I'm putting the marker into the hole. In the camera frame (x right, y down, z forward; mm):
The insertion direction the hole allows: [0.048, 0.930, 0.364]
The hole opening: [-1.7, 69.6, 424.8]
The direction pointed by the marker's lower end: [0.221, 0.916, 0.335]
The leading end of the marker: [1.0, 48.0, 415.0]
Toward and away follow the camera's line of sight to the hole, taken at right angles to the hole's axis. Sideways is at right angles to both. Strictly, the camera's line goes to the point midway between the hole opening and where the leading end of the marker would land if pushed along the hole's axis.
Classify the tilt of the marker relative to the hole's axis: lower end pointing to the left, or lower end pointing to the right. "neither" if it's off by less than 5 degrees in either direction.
Right

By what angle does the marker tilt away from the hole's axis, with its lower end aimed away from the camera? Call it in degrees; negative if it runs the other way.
-2

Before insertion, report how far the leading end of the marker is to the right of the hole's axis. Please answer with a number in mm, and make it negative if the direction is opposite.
+4
